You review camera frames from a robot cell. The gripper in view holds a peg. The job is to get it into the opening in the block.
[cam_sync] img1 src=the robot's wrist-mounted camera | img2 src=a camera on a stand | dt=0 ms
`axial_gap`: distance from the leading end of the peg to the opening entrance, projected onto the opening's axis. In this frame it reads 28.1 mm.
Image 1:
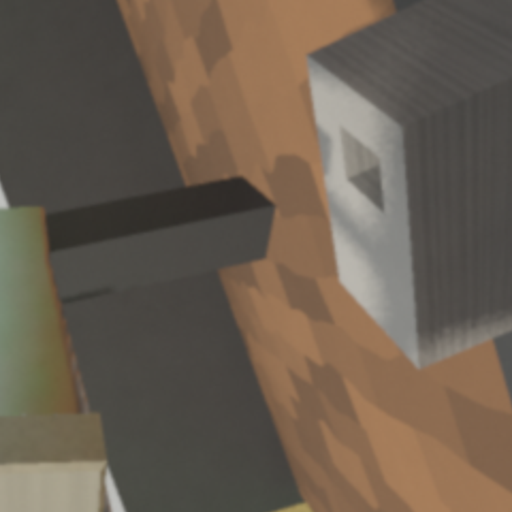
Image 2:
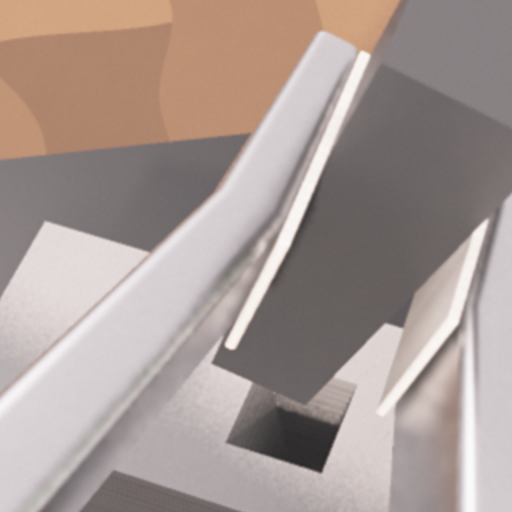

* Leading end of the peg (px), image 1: (253, 216)
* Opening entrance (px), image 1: (361, 169)
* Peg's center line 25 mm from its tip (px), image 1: (160, 236)
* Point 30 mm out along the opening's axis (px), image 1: (246, 221)
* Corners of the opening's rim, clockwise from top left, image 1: (339, 124), (379, 157), (384, 214), (346, 179)
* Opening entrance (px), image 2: (292, 413)
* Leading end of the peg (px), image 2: (277, 339)
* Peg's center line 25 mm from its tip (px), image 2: (313, 290)
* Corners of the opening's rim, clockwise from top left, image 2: (264, 355), (358, 384), (321, 473), (225, 443)
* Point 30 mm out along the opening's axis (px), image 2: (273, 329)
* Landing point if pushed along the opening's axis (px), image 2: (294, 417)
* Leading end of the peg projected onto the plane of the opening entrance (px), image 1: (362, 167)
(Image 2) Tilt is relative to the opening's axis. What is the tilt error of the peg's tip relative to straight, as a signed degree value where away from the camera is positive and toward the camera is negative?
+16°
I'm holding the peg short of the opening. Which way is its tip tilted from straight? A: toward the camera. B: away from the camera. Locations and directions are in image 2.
B
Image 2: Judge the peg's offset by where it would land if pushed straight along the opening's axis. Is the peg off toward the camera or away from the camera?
toward the camera
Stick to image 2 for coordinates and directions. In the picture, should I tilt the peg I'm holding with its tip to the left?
No
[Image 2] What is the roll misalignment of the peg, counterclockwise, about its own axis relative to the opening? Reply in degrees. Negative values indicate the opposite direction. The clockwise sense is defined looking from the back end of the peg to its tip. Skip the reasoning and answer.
0
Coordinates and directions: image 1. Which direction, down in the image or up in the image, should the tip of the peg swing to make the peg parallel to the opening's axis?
Up
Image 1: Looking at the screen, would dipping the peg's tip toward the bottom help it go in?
No
